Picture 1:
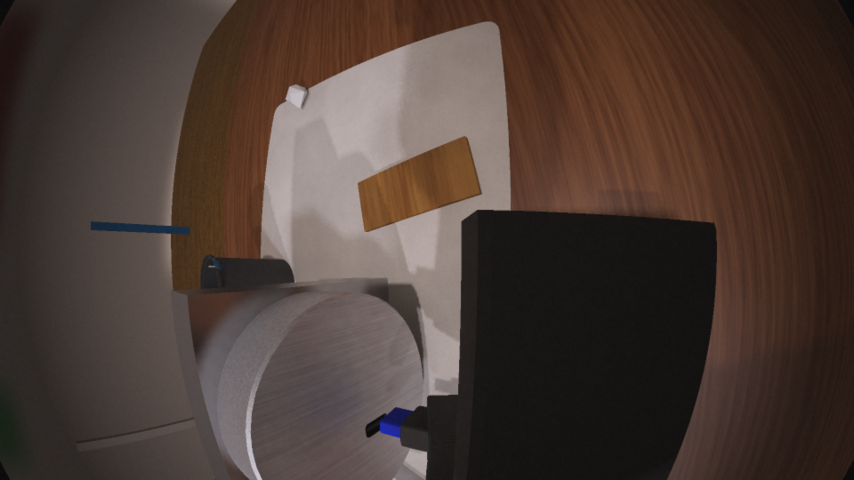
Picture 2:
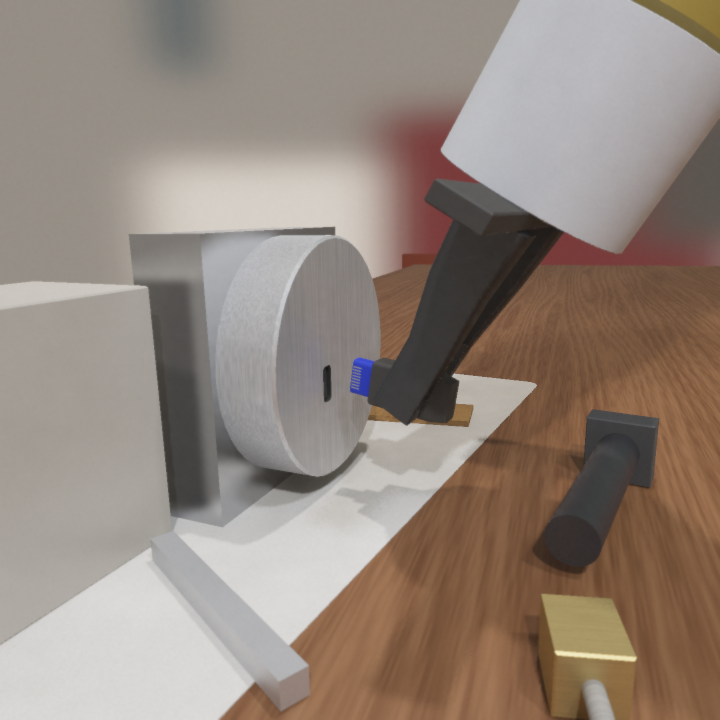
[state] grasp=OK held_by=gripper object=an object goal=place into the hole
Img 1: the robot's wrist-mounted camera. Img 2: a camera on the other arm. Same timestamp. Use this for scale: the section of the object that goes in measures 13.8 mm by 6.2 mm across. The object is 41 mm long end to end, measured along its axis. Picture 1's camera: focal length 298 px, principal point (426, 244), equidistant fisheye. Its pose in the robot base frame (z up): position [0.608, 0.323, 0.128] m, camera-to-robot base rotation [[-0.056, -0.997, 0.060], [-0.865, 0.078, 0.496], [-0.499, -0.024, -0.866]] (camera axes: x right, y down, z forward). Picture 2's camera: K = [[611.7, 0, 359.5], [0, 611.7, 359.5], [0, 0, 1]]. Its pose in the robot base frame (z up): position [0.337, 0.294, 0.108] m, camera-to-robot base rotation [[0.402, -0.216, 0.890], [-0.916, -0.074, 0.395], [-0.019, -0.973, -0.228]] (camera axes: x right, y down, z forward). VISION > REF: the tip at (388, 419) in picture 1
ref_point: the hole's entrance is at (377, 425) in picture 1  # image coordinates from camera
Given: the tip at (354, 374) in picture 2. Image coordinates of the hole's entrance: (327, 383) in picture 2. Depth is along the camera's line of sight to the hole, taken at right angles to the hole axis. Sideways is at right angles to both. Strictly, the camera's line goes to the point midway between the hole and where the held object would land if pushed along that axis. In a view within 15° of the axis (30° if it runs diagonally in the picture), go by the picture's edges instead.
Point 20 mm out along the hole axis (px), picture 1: (418, 437)
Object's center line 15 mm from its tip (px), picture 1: (425, 428)
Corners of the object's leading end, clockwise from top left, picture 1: (379, 420), (396, 405), (396, 418), (379, 434)
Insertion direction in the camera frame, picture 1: [-0.86, 0.08, 0.50]
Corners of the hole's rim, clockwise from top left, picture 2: (322, 367), (330, 363), (331, 399), (324, 403)
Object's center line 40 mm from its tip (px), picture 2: (450, 401)
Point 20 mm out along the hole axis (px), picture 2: (375, 388)
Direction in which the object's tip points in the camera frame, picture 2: [-0.88, -0.23, 0.42]
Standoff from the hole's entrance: 9 mm
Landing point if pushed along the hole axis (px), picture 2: (334, 372)
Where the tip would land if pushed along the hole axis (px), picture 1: (371, 414)

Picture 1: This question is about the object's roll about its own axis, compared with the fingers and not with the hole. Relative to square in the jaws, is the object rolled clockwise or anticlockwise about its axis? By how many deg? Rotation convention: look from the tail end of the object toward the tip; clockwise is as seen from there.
Clockwise, 2°

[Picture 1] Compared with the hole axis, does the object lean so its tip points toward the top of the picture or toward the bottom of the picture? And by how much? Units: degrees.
Down, 2°

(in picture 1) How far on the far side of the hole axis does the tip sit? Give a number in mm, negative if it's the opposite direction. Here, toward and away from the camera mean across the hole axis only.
-6

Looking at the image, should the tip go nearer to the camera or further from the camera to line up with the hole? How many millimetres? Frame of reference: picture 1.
Further, 6 mm

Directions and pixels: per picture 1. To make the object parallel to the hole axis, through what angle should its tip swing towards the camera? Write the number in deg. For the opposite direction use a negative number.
-9

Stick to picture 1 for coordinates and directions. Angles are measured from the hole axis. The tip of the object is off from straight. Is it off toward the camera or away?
toward

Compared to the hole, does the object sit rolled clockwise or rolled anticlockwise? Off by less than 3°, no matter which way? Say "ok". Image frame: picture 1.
ok

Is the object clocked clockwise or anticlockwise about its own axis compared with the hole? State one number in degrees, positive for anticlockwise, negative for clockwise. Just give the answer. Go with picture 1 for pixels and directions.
-1
